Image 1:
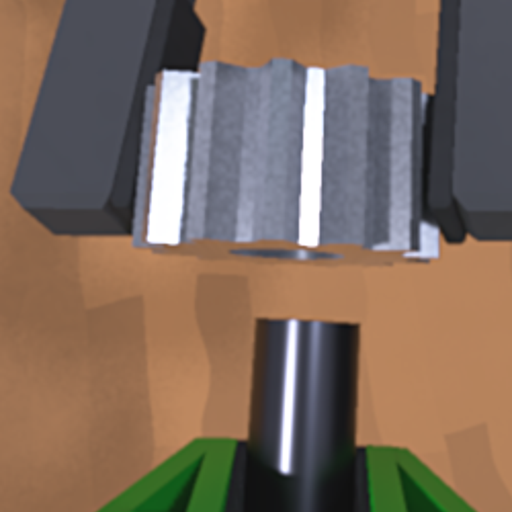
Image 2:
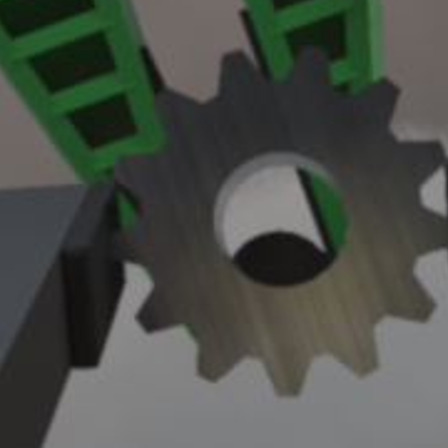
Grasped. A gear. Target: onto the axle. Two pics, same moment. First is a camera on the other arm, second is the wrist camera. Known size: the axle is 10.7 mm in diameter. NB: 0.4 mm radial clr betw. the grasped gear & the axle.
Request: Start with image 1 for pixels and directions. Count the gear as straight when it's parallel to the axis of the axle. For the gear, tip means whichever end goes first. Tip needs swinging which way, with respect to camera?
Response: Away from the camera.
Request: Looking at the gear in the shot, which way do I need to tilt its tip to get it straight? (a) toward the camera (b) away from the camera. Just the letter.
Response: b
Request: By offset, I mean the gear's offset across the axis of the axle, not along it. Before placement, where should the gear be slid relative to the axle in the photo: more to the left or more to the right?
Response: It should be slid more to the right.
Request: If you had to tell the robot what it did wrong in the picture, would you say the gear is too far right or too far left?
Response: I'd say it's too far left.
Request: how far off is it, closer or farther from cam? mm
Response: closer, 4.6 mm
